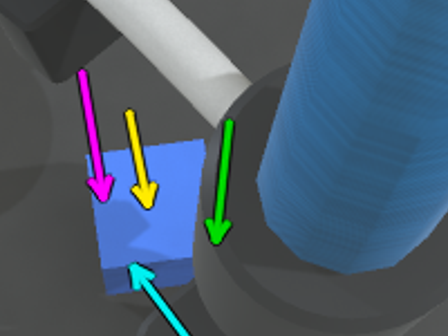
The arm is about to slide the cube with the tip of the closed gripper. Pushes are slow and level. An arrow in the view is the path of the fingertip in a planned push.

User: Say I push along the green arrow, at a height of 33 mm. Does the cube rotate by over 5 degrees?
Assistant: Yes
